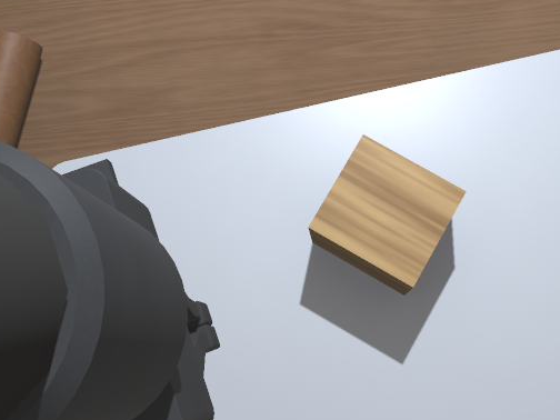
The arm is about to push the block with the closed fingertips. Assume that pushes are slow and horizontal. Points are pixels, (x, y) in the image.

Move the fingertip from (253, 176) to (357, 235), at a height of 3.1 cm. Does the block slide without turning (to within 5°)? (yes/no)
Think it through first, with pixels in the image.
In the image, it goes mostly right.
The center of mass is at (384, 218).
The push's line passes below the center of mass.
Pushing right, below the center of mass, turns it counterclockwise.
Answer: no
